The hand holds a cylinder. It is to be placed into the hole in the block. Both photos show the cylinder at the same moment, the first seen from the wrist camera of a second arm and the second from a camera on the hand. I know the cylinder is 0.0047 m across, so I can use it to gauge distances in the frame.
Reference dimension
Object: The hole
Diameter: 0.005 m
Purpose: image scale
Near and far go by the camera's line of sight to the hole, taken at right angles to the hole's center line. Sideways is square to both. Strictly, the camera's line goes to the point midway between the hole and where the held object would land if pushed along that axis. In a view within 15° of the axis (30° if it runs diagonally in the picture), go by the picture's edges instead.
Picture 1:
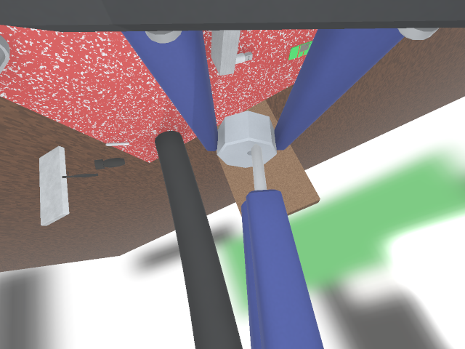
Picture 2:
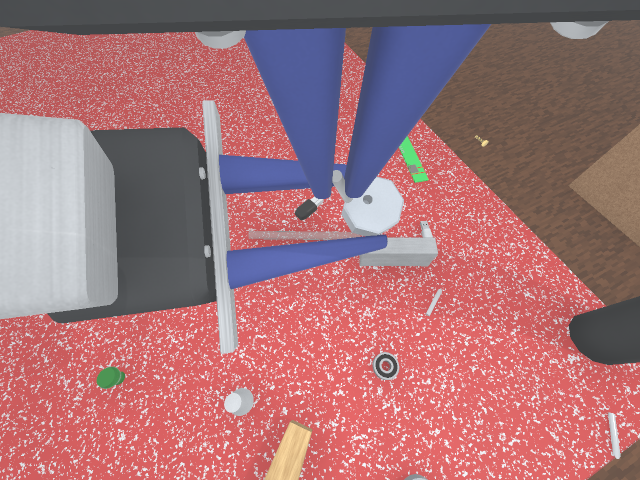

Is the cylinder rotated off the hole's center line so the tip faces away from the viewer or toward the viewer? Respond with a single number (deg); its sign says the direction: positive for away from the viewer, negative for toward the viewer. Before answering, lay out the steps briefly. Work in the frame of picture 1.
Tip at [255, 144]
20 mm back along its center line: [259, 181]
If it were straight, that would be at [258, 186]
The difference has a component of 3.9 px toward the viewer
At about 0.85 px/mm, that's 3.9 / 0.85 = 4.6 mm
Its tail end leans asin(4.6 / 20) = 13° that way, so its tip points away from the viewer
So: 13
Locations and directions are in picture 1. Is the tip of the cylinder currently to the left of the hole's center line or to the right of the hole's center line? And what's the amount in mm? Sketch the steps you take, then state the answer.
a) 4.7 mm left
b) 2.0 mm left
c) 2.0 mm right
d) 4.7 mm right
Tip at [255, 144], hole at [252, 153]
Gap along the axis ≈ 1.2 mm
Pushed straight in, it lands at [255, 142]
Its miss has a component of 4.3 px to the right
Scale that way ≈ 2.1 px/mm
Offset = 4.3 / 2.1 = 2.0 mm
So: c
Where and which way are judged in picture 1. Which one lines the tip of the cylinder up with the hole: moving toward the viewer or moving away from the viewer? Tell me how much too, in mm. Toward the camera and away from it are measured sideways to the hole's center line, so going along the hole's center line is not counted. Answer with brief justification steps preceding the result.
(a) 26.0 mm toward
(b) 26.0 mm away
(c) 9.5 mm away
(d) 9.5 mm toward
Picture 1: tip at [255, 144], hole at [252, 153]
Picture 2: tip at [348, 199], hole at [367, 199]
Let g be the gap along the axis, d the offset away from picture 1's camera, and s the offset to the right in picture 1
s ≈ 2.0 mm
In picture 1 it looks -3.6 mm out along the axis: 0.88 g + 0.48 d - 0.01 s = -3.6
In picture 2 it looks -8.2 mm across the axis (right is positive): 0.71 d - 0.71 s = -8.2
Solving: g = 1.1 mm, d = -9.5 mm
So: c
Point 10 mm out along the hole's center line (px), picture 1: [253, 171]
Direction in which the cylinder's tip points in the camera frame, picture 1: [-0.01, -0.80, 0.60]
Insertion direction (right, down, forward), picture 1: [-0.02, -0.92, 0.39]
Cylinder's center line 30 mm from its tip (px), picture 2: [338, 181]
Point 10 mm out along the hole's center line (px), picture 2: [371, 193]
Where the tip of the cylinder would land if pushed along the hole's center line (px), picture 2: [348, 200]
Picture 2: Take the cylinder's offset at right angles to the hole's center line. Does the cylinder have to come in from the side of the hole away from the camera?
No
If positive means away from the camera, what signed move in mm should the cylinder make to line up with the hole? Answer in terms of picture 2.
+4.5 mm
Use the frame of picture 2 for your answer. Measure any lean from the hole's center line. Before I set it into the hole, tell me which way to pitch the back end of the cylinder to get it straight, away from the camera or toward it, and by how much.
Away from the camera by 8°
